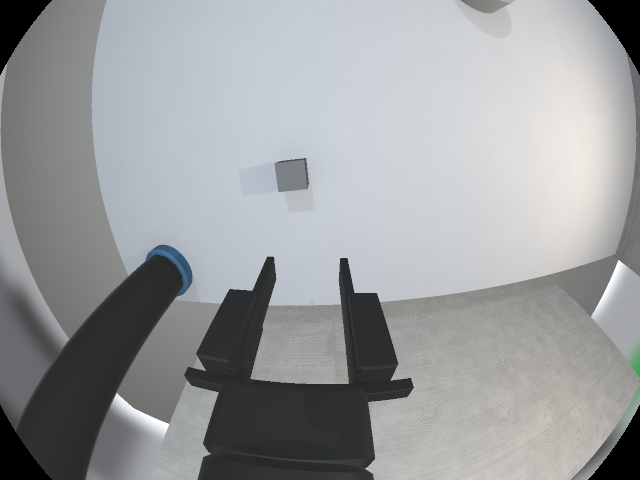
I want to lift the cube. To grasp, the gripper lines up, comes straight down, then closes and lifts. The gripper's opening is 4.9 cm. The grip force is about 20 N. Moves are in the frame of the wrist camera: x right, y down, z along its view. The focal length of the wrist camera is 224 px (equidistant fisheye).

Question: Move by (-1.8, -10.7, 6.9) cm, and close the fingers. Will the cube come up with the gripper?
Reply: Yes.
